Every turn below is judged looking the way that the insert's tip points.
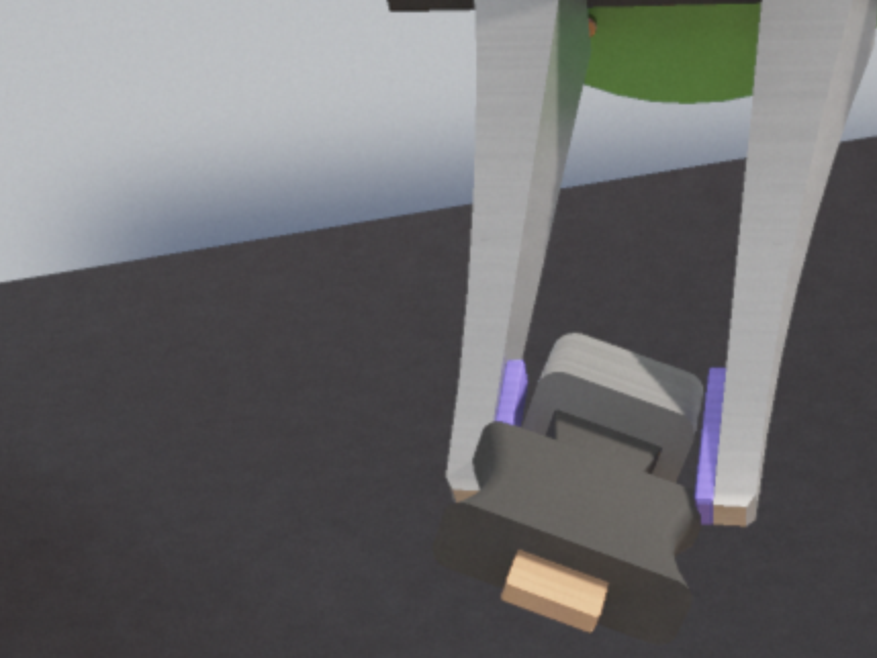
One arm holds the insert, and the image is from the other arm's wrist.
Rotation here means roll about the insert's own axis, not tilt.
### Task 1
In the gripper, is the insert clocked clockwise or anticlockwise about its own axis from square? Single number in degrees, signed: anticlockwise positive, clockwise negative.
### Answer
19

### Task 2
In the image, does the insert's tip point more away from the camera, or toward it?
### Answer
toward
